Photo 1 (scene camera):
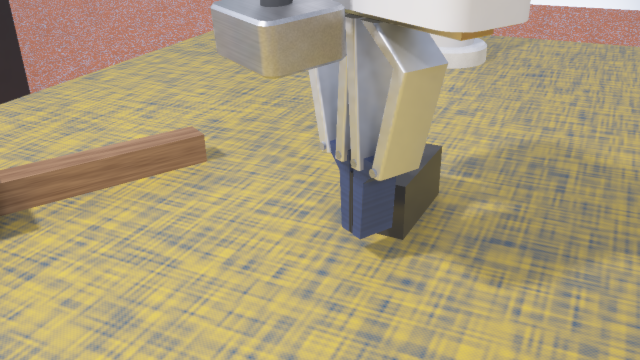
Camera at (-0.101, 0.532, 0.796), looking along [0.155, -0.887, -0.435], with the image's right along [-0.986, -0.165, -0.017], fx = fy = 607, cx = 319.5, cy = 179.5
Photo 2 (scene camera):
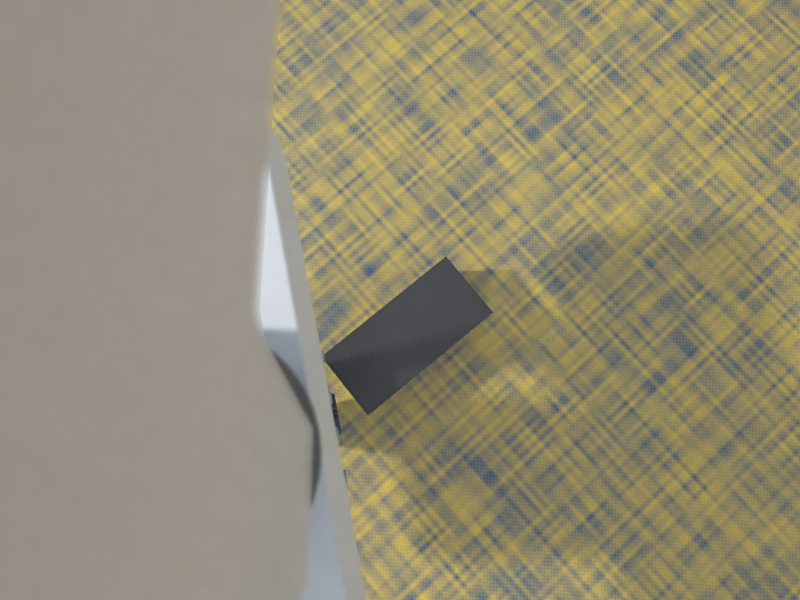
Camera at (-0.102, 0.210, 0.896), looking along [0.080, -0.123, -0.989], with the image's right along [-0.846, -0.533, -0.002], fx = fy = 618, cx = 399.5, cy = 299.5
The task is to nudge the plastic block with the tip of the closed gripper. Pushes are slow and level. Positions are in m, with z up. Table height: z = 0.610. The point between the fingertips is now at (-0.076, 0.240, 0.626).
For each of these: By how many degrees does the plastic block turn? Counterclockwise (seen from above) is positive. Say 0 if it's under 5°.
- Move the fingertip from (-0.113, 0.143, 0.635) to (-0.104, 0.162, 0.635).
0
